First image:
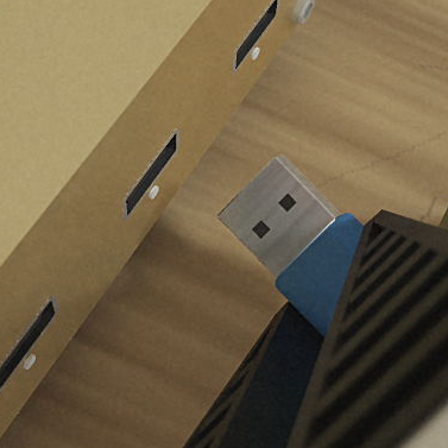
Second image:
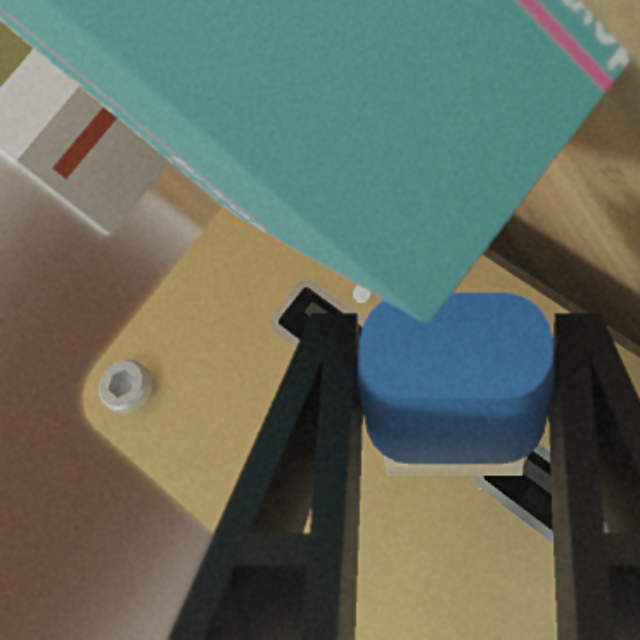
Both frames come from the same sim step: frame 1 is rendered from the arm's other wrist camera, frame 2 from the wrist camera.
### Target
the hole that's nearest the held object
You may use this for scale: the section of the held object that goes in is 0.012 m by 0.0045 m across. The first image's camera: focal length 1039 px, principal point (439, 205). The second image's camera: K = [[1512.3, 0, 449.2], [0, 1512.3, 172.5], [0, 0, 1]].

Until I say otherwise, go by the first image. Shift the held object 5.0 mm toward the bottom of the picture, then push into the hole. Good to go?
Not yet. Tilt the held object's rear end 18° toward the top of the picture and 2° nearer to the camera, pivoting on its tip. Roll it 39° clockwise, as seen from its rear end. Then make that move, and guide it straight in.
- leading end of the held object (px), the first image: (250, 184)
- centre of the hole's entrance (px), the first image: (151, 173)
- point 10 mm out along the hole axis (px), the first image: (215, 207)
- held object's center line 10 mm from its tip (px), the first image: (300, 236)
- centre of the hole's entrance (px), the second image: (546, 492)
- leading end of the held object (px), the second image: (455, 451)
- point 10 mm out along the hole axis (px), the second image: (517, 465)
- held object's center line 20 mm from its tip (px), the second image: (455, 385)
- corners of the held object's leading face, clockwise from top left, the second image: (387, 426), (522, 426), (523, 476), (386, 476)
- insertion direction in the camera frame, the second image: [0.31, 0.43, 0.85]
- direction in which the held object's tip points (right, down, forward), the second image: [0.00, 0.42, 0.91]
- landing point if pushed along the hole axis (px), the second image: (496, 487)
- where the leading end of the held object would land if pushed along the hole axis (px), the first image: (168, 141)
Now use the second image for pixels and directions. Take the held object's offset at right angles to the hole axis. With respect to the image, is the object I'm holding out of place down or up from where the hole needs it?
up
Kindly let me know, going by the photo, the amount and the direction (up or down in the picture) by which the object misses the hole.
Up, 0.9 mm
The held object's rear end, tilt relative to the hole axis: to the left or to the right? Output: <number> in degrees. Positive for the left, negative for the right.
-18
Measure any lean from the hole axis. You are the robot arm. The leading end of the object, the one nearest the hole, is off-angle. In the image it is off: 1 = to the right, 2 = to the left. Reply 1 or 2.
2
